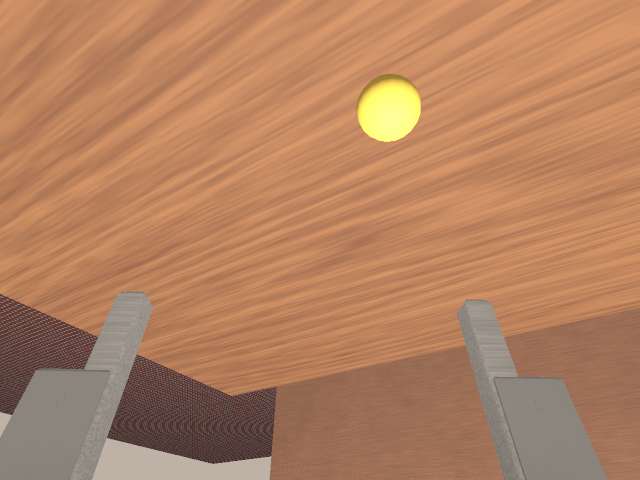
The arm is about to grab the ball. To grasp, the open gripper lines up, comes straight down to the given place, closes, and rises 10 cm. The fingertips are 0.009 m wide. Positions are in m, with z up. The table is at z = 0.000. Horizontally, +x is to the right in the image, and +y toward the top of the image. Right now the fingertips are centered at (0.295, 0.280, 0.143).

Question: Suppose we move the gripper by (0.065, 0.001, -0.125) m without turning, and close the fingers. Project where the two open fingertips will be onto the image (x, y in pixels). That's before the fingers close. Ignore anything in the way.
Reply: (339, 102) and (517, 109)

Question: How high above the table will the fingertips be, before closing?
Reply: 0.018 m

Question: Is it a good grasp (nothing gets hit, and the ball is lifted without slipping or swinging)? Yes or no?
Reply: Yes
